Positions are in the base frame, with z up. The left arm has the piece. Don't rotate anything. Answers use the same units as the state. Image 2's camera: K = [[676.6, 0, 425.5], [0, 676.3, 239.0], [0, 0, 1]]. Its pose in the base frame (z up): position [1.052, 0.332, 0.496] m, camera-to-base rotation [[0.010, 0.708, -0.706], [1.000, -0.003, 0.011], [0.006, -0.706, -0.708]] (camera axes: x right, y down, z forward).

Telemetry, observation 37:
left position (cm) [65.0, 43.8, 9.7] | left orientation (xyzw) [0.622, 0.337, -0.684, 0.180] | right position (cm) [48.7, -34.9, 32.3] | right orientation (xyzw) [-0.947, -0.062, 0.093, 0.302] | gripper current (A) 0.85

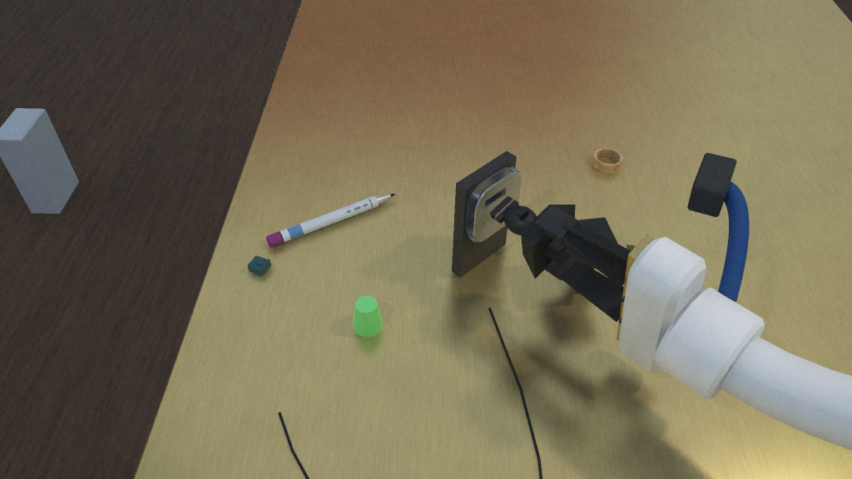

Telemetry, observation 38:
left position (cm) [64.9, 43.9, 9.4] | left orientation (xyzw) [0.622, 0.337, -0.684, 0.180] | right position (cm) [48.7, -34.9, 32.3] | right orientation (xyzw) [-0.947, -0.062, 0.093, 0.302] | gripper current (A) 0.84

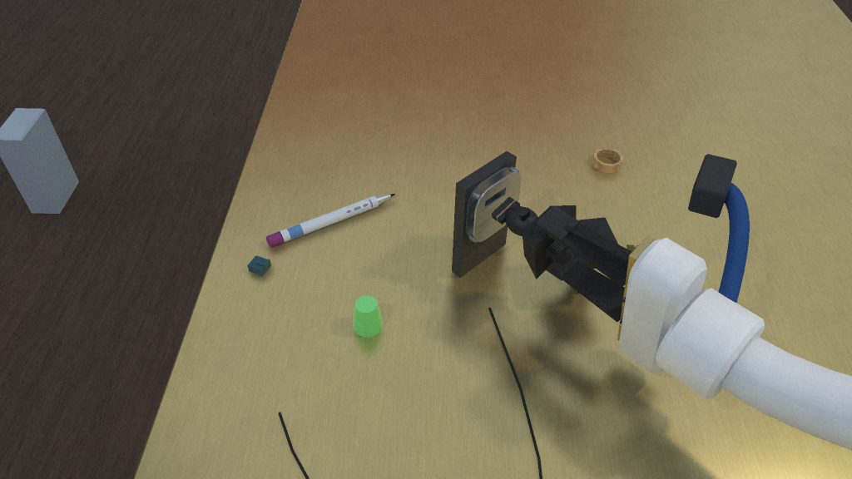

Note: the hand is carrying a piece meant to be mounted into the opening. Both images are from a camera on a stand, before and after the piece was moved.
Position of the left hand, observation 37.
[65.0, 43.8, 9.7]
